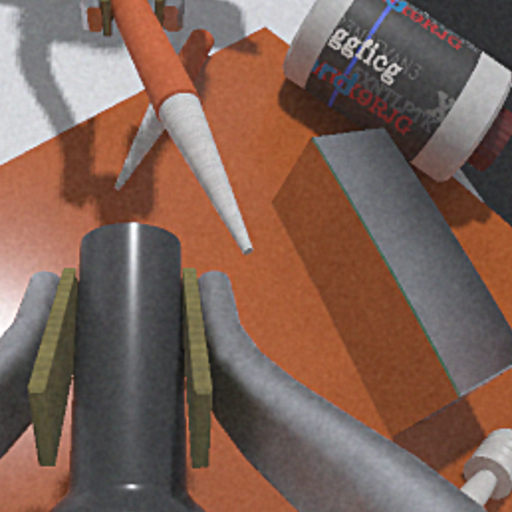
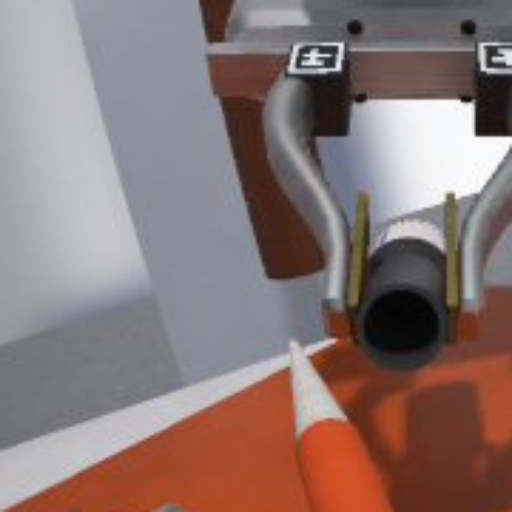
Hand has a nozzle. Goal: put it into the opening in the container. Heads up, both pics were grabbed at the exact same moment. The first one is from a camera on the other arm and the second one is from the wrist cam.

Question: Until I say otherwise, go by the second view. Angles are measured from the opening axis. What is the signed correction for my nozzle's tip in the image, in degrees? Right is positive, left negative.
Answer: 16°
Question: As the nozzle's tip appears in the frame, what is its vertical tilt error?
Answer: Tip tilted up
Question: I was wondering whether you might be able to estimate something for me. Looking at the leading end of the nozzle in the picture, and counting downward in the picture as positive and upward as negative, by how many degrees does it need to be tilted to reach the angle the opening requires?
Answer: +10°
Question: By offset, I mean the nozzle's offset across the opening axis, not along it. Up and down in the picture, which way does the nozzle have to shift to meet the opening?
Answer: Up
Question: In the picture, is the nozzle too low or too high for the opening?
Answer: It's too low in the picture.
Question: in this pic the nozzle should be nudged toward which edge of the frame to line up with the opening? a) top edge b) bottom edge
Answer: a
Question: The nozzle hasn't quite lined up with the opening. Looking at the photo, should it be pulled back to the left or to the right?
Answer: It should be pulled back to the right.
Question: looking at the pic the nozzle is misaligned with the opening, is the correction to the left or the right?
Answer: to the right
